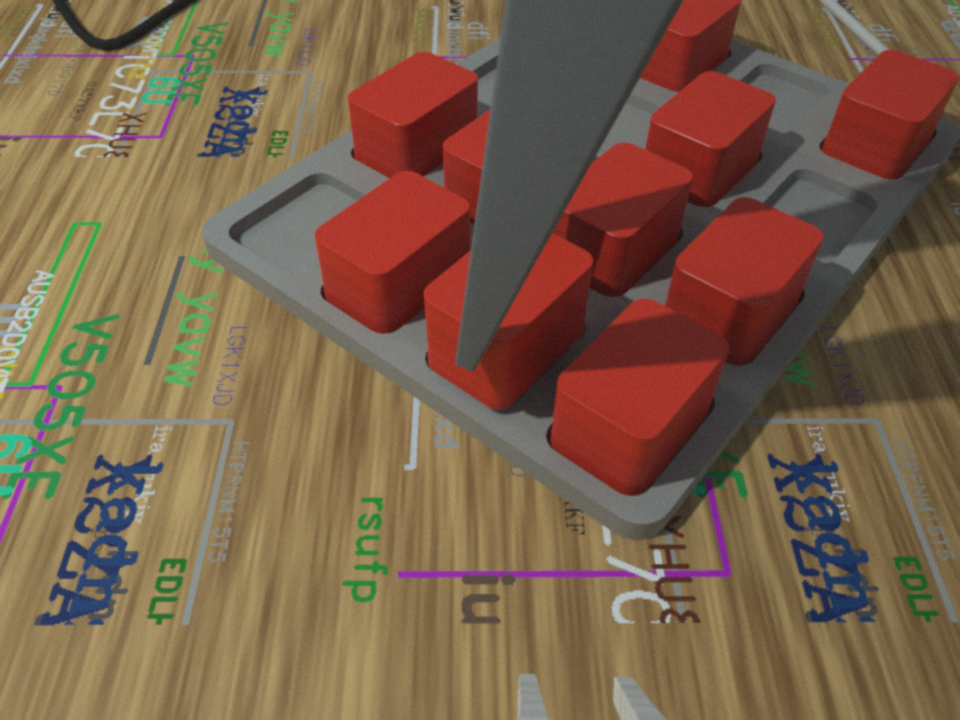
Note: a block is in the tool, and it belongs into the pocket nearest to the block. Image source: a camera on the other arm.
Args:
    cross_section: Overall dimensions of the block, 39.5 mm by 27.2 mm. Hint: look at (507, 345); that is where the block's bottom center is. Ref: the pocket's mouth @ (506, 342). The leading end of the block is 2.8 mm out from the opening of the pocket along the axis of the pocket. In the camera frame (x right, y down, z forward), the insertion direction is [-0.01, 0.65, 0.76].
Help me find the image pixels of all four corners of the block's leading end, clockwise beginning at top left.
(421, 364), (512, 283), (589, 327), (501, 416)

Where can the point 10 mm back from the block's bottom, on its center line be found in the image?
(508, 320)

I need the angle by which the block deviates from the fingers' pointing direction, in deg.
13°

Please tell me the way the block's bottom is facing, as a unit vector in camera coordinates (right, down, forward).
[0.00, 0.65, 0.76]

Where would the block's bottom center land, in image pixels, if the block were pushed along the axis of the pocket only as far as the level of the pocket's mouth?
(506, 352)

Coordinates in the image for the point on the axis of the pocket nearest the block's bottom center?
(507, 335)

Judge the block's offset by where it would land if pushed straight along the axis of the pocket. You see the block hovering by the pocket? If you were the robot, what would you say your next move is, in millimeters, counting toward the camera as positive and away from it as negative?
-4 mm

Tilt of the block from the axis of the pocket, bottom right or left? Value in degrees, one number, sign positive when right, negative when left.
0

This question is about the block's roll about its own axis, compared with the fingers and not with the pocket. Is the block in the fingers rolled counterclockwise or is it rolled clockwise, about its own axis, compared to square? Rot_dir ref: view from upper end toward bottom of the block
Clockwise

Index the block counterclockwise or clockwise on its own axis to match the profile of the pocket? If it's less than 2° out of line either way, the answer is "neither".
neither

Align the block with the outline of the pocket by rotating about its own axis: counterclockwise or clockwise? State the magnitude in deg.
0°
